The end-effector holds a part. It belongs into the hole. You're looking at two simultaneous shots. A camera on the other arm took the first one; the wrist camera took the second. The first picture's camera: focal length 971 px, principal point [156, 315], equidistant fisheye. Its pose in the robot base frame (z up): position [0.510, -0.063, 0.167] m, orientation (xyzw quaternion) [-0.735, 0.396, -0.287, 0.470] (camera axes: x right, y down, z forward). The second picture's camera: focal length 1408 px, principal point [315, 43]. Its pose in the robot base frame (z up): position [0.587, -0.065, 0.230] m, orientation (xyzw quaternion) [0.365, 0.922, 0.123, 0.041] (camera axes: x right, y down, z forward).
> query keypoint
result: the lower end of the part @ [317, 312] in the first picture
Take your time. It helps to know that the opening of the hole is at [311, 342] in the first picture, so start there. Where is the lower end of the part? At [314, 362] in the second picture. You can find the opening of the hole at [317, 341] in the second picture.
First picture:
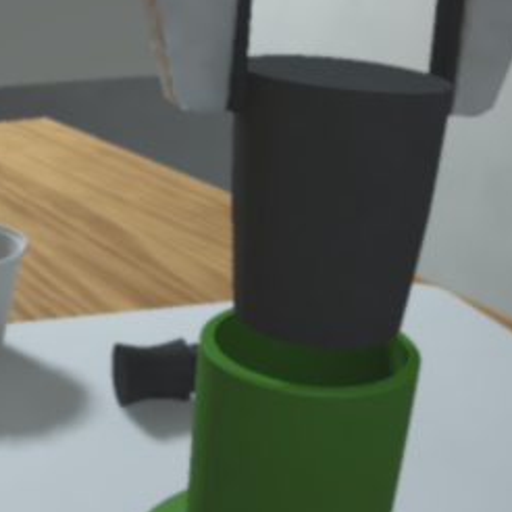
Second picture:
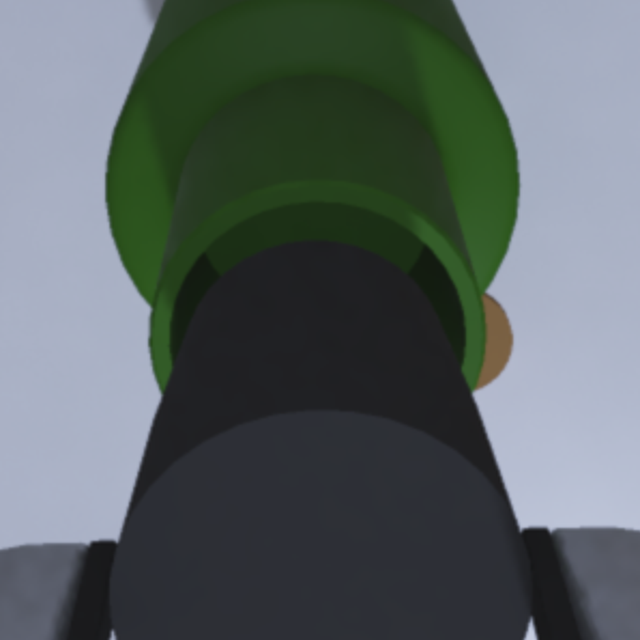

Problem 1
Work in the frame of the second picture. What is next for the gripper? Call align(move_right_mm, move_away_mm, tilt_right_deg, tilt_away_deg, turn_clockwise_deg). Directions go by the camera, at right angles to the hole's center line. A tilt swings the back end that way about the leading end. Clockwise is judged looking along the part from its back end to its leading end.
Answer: align(0.3, 0.2, 0, 0, 0)
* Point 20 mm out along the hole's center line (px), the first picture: [327, 203]
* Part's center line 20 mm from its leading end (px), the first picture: [334, 170]
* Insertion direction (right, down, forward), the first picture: [-0.05, 0.92, 0.39]
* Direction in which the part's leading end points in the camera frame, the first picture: [-0.05, 0.92, 0.39]
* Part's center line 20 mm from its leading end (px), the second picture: [318, 489]
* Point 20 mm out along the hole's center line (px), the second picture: [321, 459]
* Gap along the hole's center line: 0.4 cm
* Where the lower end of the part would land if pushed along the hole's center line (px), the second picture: [314, 339]
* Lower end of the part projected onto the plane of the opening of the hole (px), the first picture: [313, 342]
